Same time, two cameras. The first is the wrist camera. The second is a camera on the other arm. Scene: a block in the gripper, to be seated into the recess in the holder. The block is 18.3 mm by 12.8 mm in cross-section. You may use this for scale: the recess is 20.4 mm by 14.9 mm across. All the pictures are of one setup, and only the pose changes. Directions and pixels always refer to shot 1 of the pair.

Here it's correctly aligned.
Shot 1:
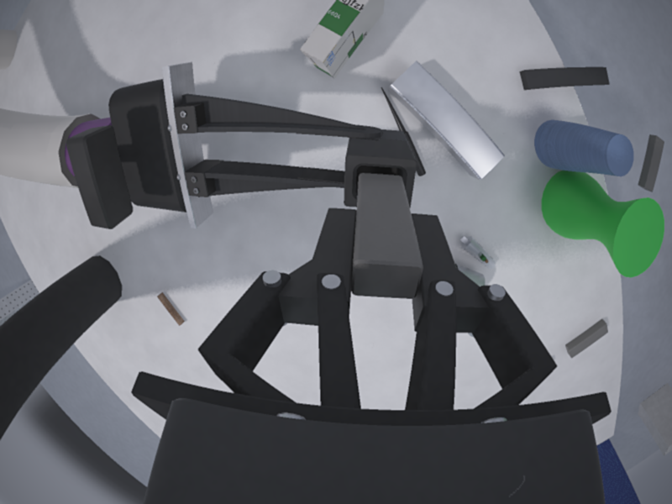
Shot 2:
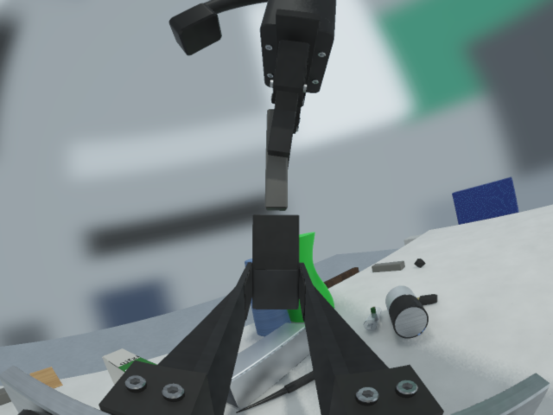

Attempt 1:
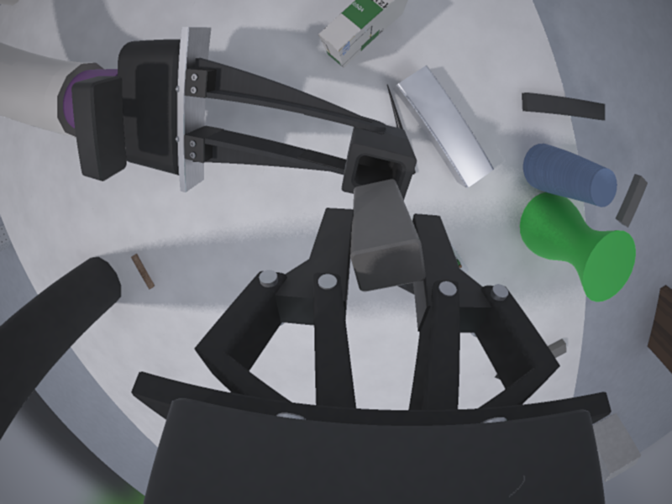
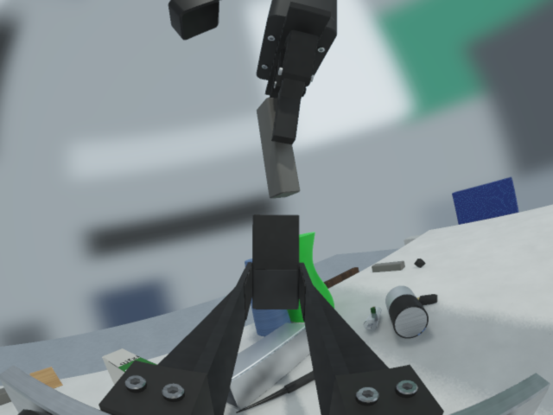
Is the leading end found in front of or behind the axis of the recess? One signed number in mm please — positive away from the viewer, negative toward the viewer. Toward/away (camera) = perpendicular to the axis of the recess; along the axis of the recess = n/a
5

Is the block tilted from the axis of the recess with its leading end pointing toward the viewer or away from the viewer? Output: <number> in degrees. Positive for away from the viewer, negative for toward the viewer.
9

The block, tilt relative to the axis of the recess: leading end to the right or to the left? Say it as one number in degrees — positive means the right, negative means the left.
-2

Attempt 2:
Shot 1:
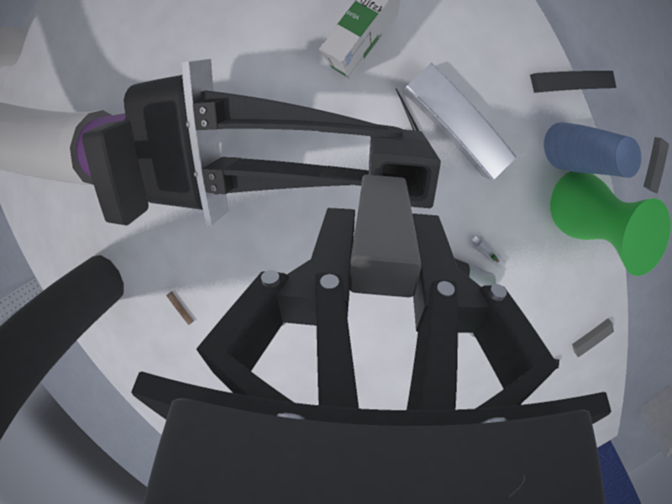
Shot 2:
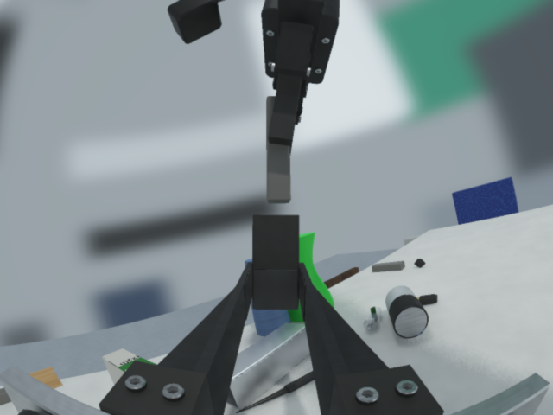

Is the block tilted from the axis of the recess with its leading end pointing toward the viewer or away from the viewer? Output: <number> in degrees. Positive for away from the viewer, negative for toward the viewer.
2

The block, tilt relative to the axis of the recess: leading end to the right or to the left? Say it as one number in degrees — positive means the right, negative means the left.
1

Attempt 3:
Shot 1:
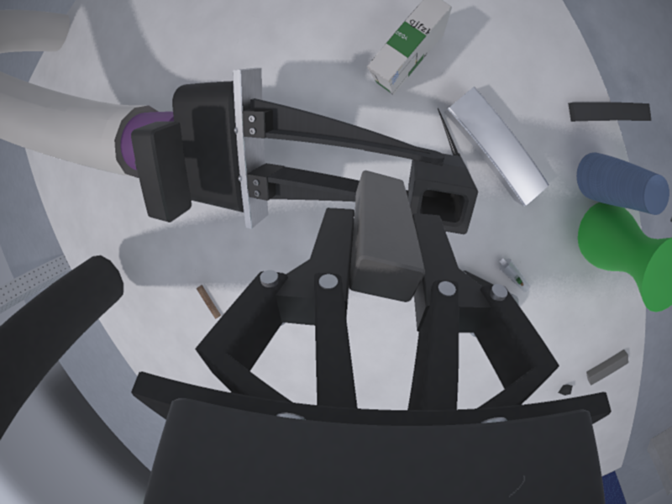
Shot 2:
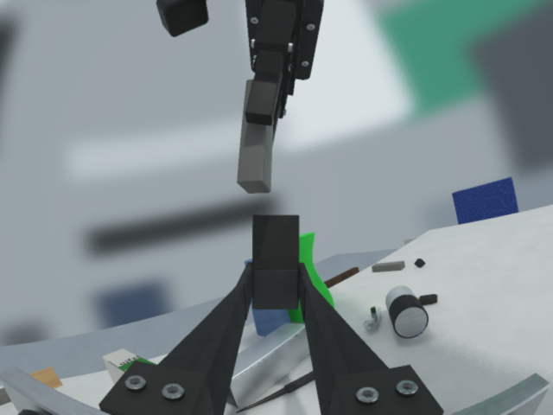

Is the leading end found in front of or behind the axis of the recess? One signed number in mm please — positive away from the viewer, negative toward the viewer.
-15

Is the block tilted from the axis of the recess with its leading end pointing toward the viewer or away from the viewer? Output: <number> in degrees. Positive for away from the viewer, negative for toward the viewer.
-2

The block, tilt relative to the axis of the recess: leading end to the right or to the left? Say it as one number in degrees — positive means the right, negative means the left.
-7

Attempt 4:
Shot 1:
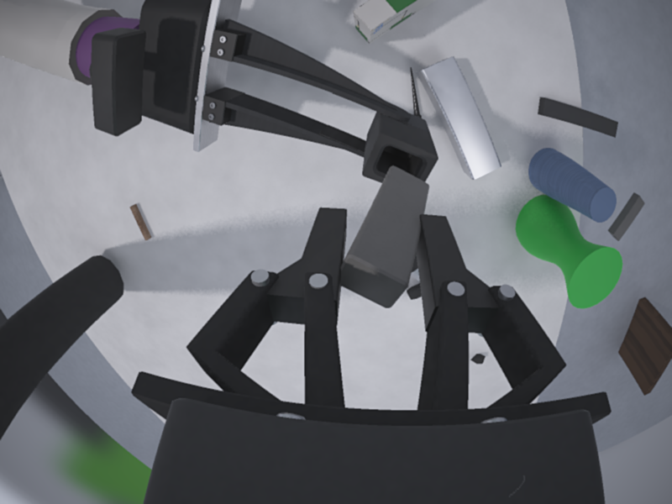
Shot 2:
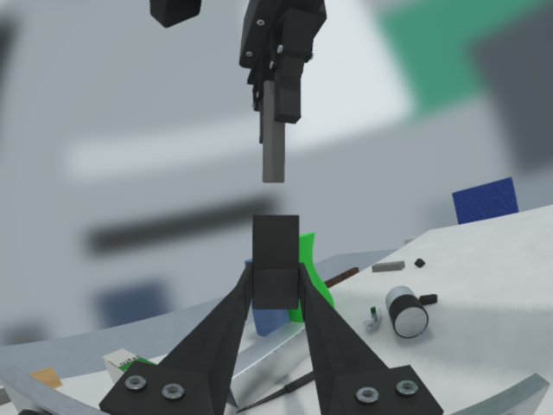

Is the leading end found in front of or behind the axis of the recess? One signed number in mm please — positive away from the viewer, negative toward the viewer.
-1

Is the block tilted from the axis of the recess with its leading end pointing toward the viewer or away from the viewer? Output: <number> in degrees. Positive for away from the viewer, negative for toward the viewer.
6

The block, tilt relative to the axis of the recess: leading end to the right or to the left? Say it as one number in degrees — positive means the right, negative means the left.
11
